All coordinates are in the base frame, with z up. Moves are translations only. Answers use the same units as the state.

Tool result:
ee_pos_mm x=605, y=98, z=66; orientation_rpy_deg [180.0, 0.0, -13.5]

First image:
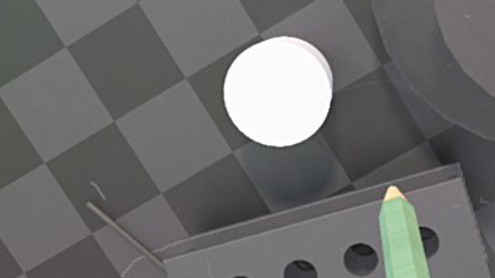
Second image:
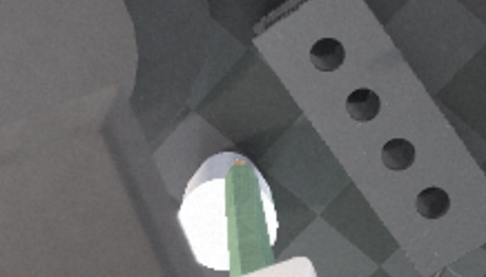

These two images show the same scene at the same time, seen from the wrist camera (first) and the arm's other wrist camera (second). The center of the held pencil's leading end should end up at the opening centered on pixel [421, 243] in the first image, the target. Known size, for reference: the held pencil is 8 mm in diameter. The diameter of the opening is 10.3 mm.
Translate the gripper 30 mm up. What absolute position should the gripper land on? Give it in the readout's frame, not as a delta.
x=605, y=98, z=96
